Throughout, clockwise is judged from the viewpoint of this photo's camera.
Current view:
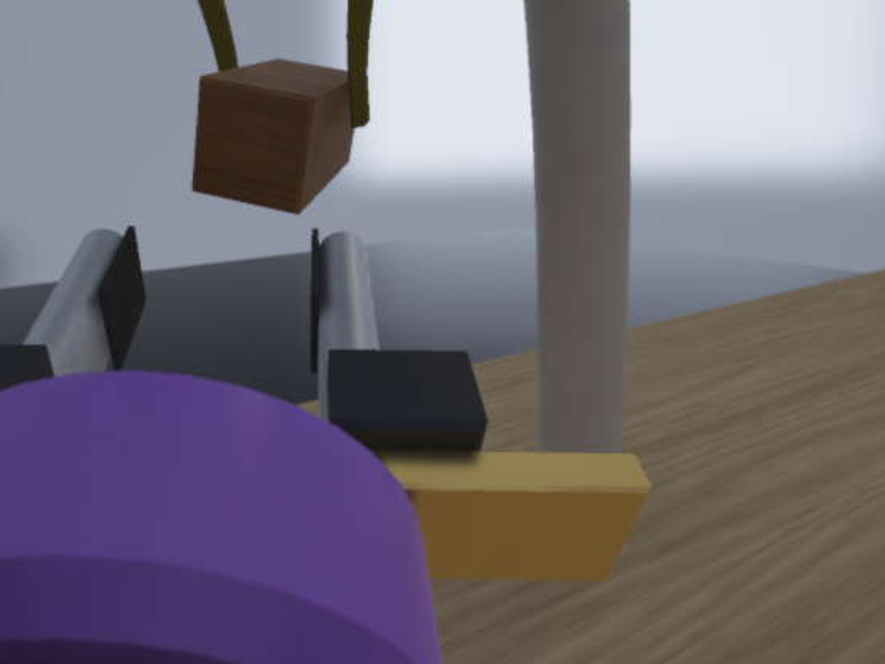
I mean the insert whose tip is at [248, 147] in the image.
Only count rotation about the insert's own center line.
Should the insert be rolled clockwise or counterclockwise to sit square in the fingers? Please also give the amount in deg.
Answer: 13° counterclockwise
